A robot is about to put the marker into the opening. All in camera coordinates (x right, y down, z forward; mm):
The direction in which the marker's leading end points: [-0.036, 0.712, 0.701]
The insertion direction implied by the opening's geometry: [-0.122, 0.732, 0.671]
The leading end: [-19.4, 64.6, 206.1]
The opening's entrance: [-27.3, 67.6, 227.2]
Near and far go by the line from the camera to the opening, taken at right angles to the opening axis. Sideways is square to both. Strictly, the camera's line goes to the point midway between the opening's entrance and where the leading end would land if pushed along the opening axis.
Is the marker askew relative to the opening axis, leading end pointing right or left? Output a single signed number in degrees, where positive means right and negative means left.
5
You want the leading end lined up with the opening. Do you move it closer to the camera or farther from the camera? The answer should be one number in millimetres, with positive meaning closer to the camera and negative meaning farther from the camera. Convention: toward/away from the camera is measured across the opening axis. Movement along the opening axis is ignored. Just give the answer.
-13
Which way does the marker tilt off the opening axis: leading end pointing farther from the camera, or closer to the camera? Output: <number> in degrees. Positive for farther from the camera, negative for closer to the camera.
2
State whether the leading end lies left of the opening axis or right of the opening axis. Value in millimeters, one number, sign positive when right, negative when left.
6
